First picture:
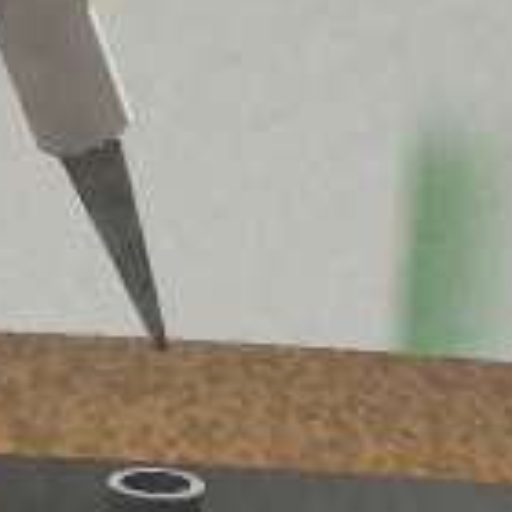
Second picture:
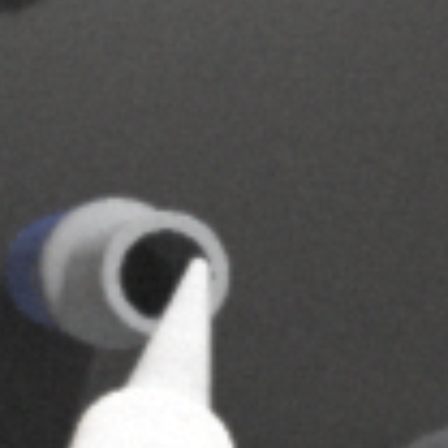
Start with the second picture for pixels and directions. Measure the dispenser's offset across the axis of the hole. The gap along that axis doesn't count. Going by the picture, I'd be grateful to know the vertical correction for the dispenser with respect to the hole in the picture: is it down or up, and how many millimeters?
Down, 1.0 mm

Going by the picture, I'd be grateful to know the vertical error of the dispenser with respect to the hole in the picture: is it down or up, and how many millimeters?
Up, 1.0 mm

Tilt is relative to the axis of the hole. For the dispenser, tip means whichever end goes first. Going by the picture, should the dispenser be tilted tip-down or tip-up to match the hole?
tip-down

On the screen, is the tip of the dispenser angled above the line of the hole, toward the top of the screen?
Yes

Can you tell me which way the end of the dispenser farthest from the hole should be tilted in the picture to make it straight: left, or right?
Right
